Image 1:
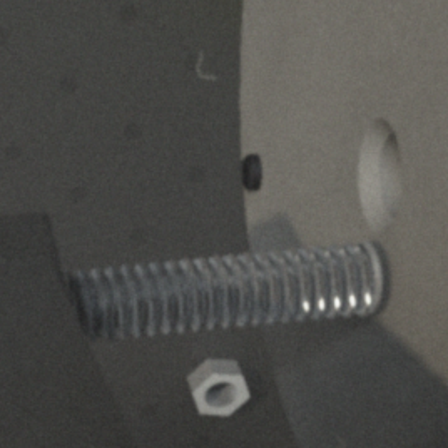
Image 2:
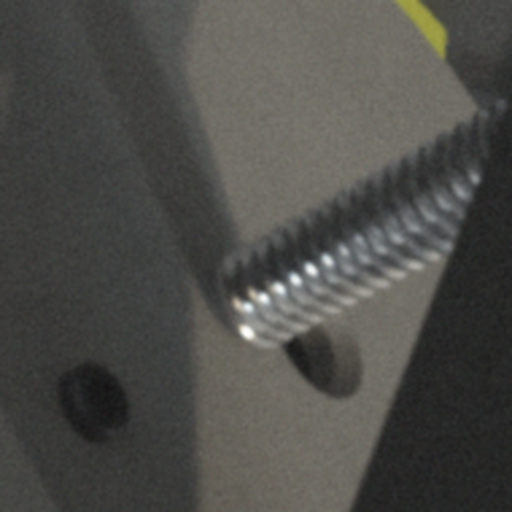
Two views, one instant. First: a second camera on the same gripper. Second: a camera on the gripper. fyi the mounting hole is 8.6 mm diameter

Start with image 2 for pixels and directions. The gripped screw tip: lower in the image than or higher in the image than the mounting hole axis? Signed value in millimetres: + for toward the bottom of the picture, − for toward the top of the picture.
-4.5

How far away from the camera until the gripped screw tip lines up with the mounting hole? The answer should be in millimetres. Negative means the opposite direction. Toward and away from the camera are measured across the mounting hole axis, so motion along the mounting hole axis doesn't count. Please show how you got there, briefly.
Image 2: tip at (248,302), mounting hole at (315,331)
Image 1: tip at (368,277), mounting hole at (379,176)
Let g be the gap along the axis, d the offset away from image 2's camera, and s the offset downward in image 2
s ≈ -4.5 mm
In image 2 it looks -3.3 mm out along the axis: 0.88 g + 0.48 d + 0.01 s = -3.3
In image 1 it looks 10.3 mm across the axis (down is positive): -0.88 d - 0.47 s = 10.3
Solving: g = 1.4 mm, d = -9.3 mm
Answer: 9.3
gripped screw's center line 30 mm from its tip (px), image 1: (77,306)
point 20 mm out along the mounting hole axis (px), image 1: (180,194)
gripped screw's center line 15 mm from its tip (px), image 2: (406,214)
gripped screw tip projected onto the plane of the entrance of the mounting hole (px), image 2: (235,310)
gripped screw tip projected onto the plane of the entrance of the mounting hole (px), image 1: (382,276)

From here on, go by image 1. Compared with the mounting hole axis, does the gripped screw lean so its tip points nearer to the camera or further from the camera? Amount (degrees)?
further, 1 degree

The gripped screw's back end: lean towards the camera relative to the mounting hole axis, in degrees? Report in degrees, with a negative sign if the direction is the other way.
1
